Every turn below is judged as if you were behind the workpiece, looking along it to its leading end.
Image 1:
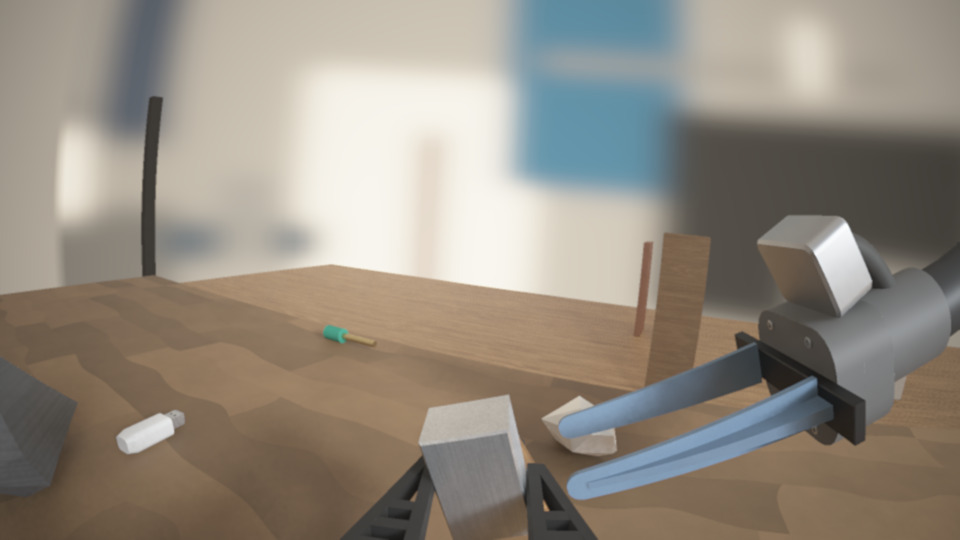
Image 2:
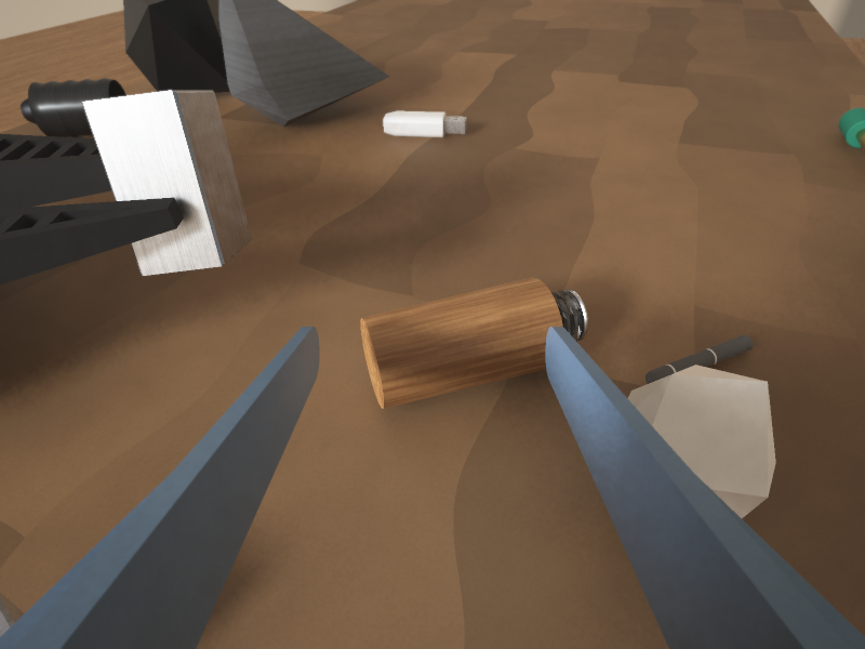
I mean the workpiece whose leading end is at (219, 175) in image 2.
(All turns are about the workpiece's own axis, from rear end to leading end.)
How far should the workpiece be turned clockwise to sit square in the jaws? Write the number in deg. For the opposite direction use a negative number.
16
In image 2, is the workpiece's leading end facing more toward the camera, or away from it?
toward
